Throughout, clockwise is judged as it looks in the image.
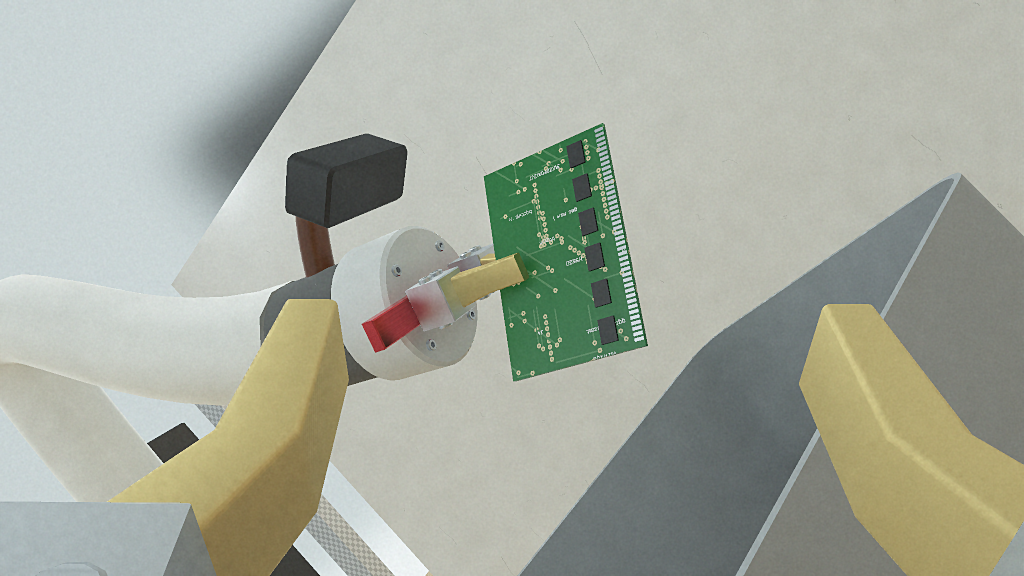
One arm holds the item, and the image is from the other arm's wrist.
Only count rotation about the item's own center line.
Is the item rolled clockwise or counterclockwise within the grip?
clockwise
